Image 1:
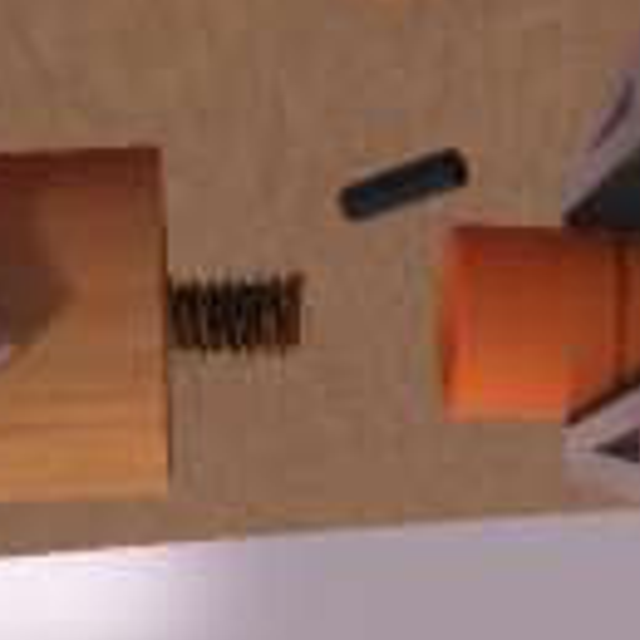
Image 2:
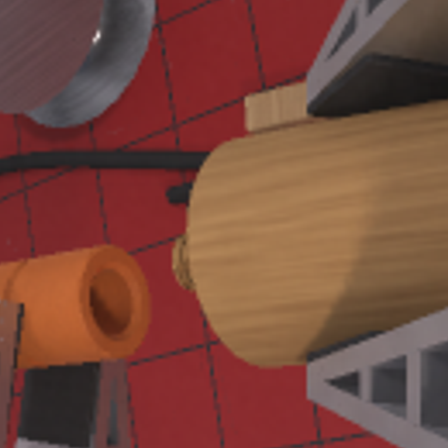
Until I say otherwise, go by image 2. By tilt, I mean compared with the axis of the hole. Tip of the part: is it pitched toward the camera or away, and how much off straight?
Away, 2.4°

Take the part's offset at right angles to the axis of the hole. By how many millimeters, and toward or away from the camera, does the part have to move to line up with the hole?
2.1 mm toward the camera.

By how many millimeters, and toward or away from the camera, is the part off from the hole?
2.1 mm away from the camera.

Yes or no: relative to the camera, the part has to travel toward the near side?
Yes

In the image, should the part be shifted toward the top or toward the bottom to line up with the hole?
Toward the bottom

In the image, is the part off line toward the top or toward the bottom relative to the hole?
Toward the top
